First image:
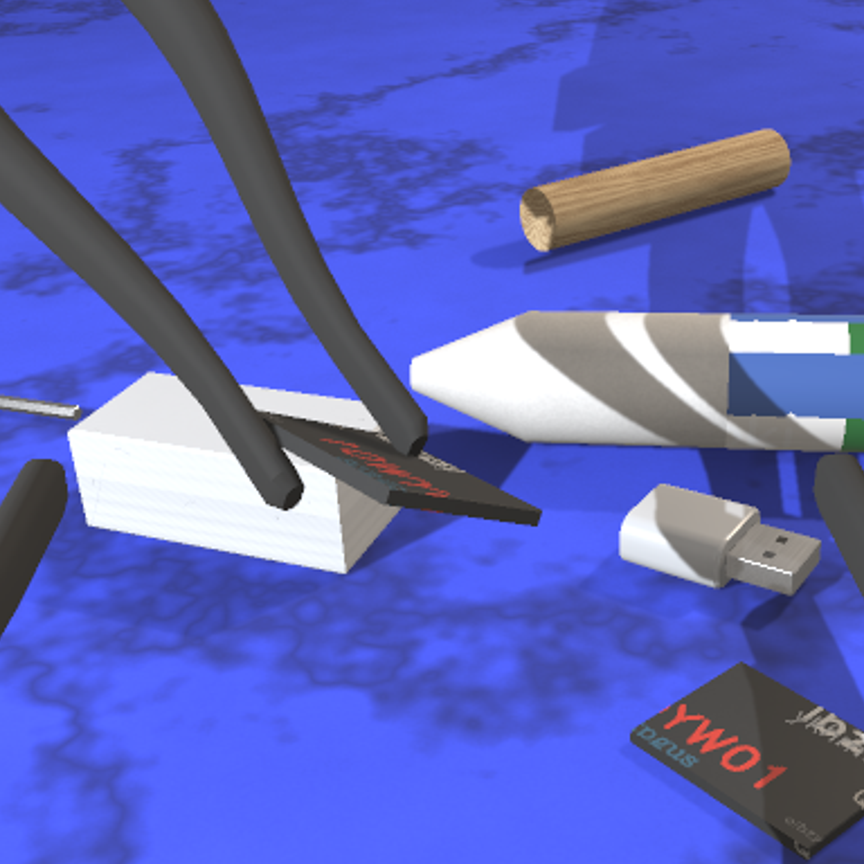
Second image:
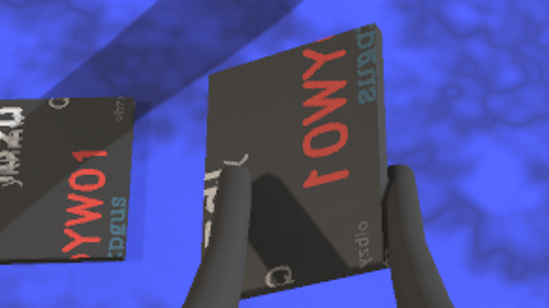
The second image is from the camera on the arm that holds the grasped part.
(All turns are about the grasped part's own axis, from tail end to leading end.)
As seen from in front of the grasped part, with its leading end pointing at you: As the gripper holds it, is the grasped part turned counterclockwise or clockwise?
Clockwise
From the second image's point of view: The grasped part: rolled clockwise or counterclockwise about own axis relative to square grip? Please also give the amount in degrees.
28° counterclockwise
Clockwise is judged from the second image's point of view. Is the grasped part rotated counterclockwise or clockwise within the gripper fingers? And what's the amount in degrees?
28° counterclockwise
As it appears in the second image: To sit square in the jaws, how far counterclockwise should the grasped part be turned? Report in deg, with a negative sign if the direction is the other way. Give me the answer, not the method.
-28
